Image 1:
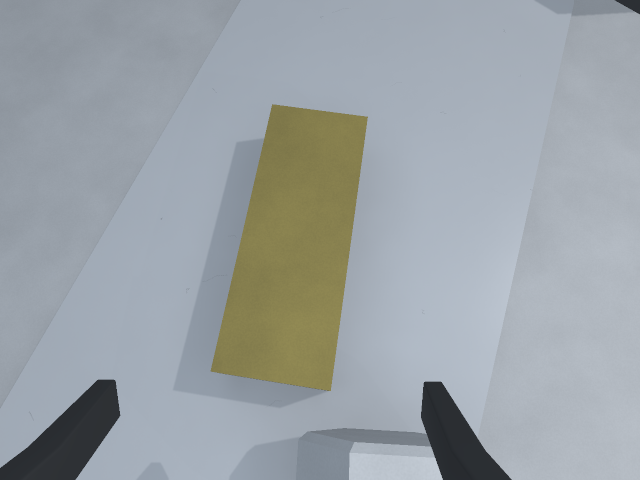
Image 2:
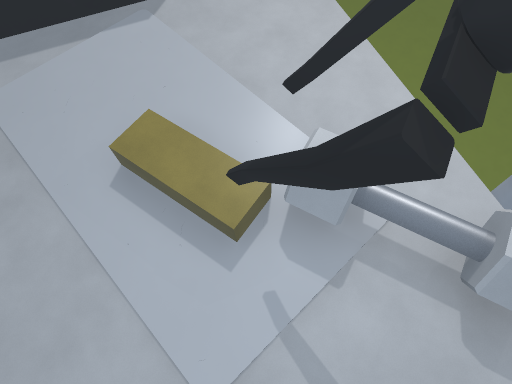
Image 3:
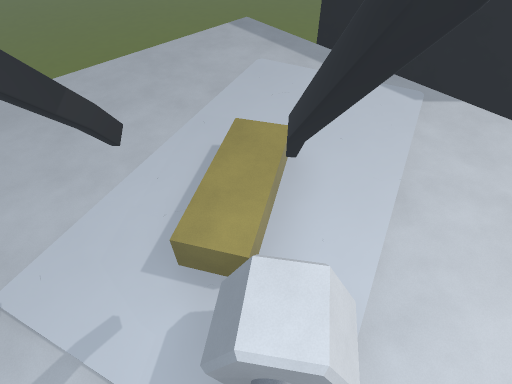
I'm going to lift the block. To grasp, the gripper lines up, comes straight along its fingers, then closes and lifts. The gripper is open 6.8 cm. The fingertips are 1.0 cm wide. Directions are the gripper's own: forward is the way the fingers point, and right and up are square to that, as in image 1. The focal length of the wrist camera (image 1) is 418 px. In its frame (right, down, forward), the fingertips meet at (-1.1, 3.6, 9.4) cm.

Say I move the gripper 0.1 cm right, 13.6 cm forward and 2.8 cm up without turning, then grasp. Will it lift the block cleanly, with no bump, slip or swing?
Yes.

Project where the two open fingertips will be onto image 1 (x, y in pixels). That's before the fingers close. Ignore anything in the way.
(234, 188) and (365, 189)

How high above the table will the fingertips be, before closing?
2.4 cm

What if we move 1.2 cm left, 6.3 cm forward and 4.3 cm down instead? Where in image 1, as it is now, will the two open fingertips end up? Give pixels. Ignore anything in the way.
(173, 392) and (345, 393)
